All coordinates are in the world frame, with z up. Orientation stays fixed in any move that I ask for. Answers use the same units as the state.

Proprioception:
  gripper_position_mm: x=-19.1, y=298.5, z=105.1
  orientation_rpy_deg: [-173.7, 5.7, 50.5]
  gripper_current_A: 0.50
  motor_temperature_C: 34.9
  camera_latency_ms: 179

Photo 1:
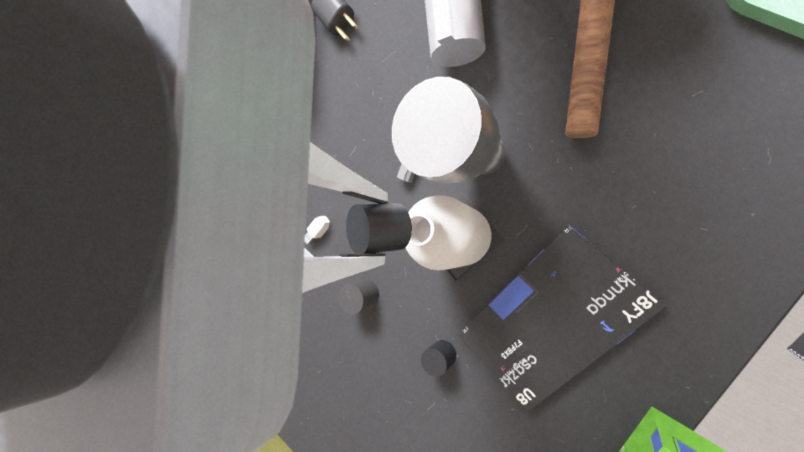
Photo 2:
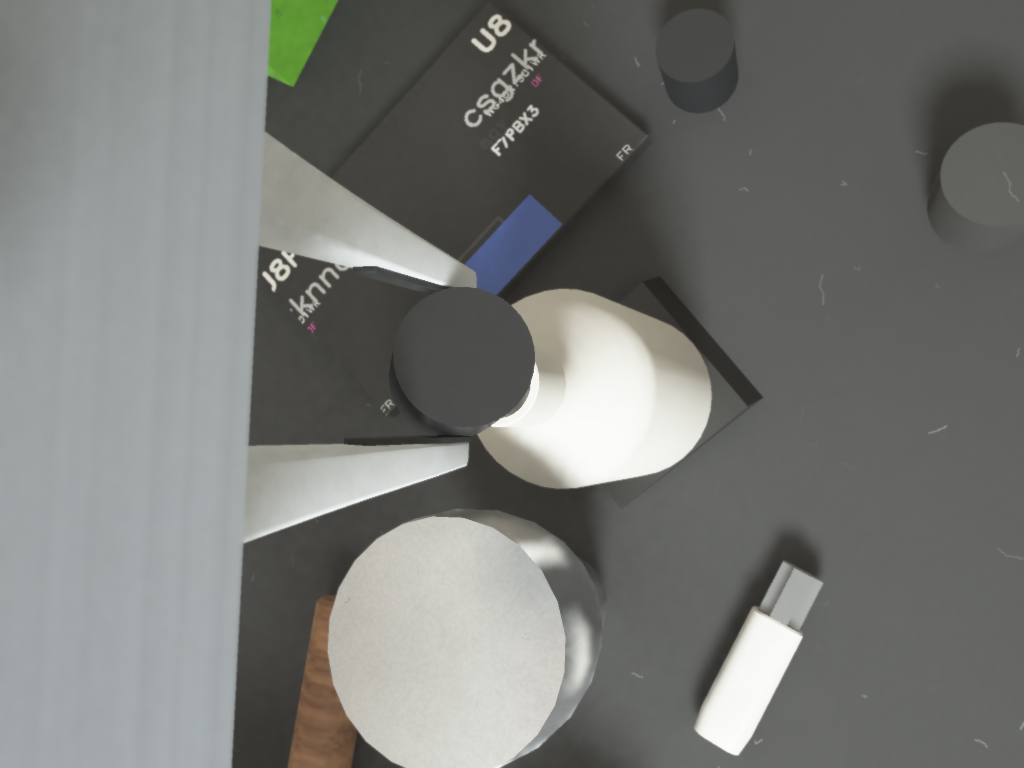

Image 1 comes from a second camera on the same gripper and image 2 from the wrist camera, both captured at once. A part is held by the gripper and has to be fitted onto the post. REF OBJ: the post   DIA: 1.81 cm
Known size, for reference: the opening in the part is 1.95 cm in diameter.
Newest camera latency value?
179 ms
